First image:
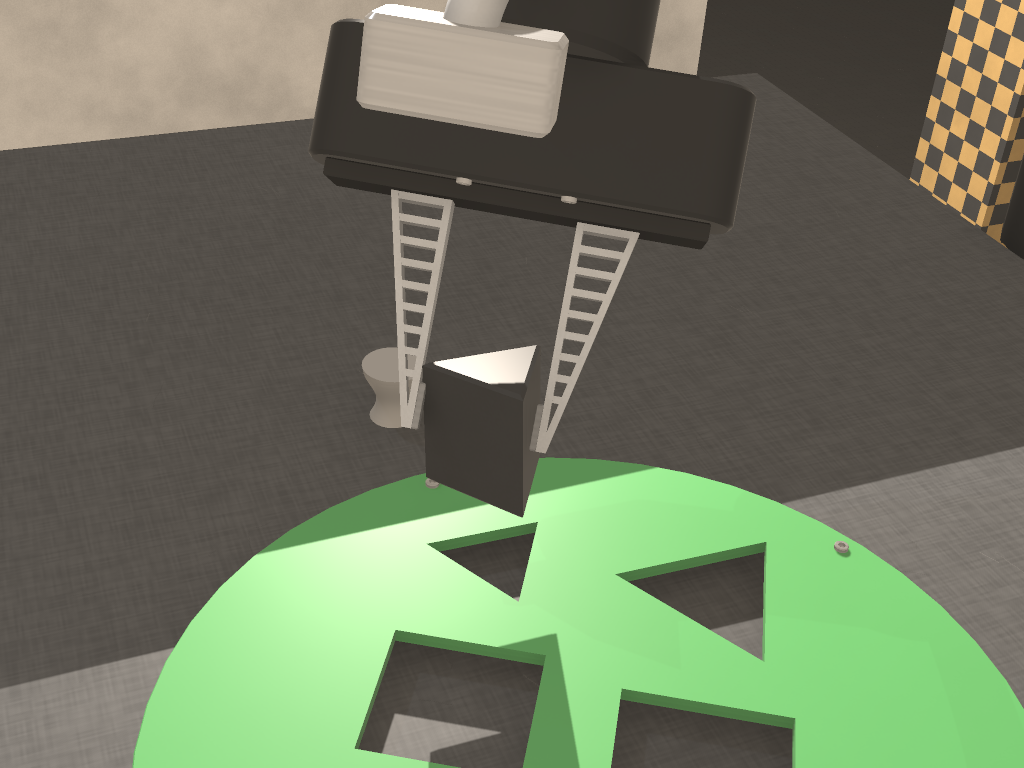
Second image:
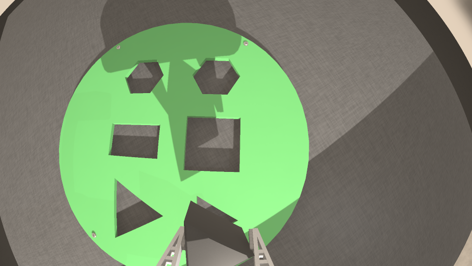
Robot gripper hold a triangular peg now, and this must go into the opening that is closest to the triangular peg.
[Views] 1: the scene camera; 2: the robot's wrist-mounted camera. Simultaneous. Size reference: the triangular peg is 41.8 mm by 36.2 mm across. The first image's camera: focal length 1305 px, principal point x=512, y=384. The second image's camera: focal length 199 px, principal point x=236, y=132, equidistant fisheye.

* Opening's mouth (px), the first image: x=494, y=554
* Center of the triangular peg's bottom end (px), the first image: x=496, y=485
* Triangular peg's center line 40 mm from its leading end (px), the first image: x=495, y=378
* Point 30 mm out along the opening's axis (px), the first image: x=498, y=488
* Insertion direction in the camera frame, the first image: [-0.06, 0.82, 0.57]
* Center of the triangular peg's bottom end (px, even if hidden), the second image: x=208, y=227
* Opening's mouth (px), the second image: x=210, y=219
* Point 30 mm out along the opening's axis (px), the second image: x=207, y=228
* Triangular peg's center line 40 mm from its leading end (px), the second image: x=208, y=254
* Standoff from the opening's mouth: 32.1 mm
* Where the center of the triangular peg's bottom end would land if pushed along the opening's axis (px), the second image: x=211, y=218
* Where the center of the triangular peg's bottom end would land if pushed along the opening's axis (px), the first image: x=491, y=556
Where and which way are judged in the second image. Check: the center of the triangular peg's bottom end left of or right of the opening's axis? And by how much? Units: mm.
Right, 0.8 mm
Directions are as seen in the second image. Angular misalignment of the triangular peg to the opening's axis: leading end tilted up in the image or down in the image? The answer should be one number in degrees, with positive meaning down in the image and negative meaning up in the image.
-8
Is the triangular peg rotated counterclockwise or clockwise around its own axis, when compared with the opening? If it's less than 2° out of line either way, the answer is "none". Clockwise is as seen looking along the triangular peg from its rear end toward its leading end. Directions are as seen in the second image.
none
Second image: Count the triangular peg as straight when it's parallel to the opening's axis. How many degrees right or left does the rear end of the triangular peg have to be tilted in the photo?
5° left.
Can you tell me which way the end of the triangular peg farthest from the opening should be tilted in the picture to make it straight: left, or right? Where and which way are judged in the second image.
Left
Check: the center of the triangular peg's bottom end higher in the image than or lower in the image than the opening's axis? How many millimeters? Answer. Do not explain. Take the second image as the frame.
Higher, 1.1 mm
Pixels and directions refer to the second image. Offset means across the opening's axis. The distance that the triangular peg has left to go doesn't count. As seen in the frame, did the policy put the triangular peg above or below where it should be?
Above
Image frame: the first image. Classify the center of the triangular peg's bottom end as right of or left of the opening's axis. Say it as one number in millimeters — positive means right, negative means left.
-1.0
